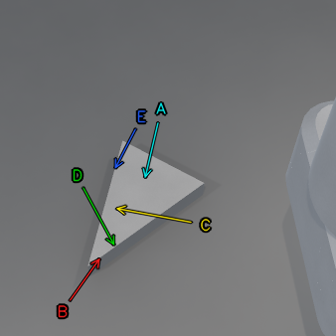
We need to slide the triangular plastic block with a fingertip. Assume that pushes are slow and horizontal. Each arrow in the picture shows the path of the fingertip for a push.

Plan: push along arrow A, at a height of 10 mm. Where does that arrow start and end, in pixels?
From [158, 122] to [145, 176]

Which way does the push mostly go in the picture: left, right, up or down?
down

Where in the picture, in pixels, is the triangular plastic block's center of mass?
[139, 200]

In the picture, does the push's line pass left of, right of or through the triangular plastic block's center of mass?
Through it

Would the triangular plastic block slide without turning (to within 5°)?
Yes
